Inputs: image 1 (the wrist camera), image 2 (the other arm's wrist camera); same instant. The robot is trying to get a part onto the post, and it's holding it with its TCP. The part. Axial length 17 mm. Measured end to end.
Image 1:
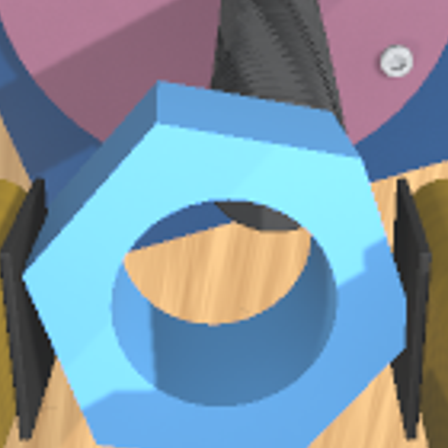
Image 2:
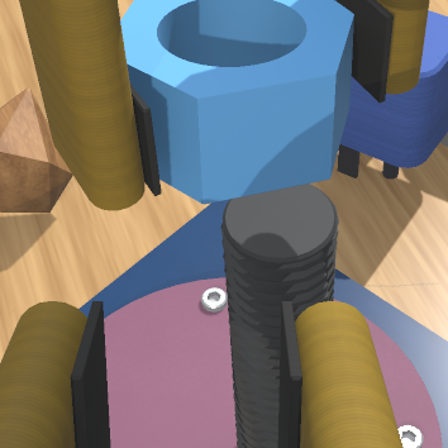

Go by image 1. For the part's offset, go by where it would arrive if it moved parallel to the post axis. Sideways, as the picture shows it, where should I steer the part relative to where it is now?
Further right

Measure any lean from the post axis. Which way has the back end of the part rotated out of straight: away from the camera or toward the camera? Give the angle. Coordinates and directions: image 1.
Toward the camera, 7°

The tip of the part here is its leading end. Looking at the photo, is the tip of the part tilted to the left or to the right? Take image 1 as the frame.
To the left.

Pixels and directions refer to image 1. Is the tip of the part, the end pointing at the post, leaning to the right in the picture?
No

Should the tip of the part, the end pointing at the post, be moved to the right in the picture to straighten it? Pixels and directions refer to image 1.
Yes

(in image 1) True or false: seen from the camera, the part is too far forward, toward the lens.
True

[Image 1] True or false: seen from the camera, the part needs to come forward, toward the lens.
False

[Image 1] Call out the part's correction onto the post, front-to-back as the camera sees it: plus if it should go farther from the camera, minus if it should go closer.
+1.6 mm
